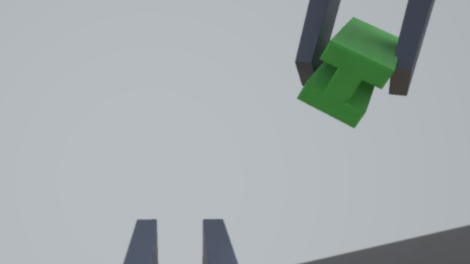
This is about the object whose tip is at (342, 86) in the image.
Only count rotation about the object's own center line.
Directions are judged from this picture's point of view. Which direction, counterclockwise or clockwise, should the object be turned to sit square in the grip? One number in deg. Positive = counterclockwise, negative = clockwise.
22.7
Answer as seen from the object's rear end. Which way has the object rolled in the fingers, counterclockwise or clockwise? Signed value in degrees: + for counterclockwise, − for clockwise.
22.7
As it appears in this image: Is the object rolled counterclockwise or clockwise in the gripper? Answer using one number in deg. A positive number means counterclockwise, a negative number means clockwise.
-22.7
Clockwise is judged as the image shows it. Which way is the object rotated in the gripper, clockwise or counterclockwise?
Clockwise
